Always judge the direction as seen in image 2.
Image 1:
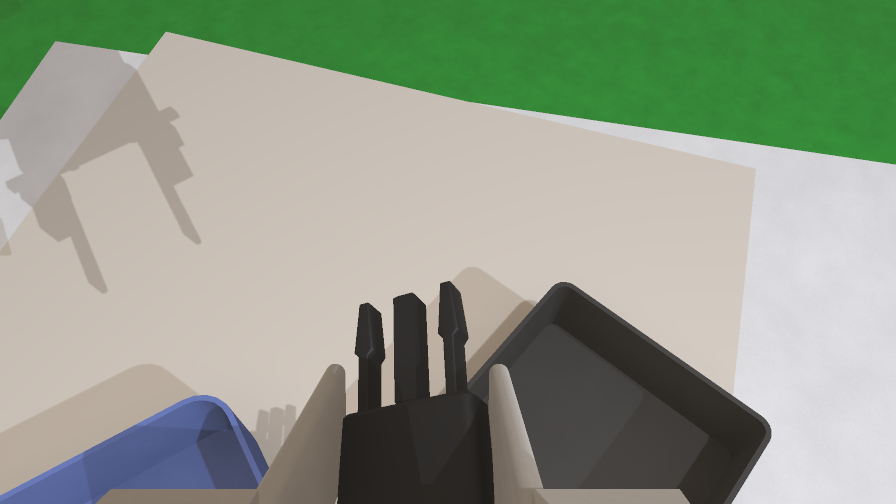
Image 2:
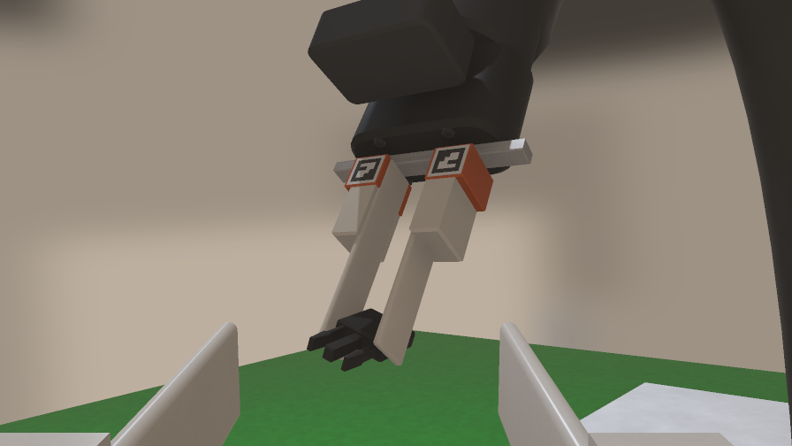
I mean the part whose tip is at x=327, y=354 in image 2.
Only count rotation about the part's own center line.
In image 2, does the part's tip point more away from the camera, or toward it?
Toward
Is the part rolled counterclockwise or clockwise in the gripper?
Clockwise
